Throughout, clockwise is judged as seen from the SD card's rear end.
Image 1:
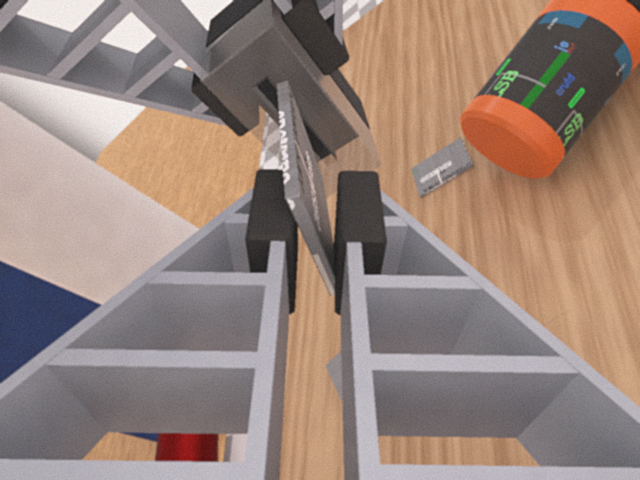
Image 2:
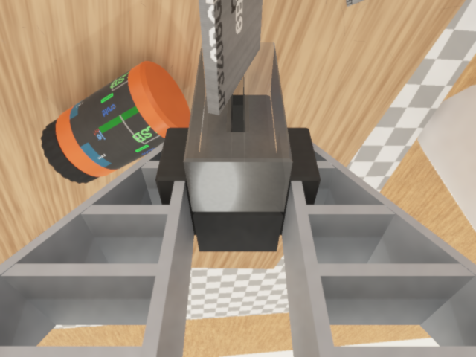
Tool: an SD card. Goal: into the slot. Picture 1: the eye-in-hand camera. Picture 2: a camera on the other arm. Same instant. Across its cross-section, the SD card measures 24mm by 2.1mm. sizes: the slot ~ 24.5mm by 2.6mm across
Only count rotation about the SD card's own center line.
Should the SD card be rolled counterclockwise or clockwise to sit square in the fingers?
clockwise

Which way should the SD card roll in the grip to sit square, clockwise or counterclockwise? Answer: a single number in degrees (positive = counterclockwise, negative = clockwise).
-16.8
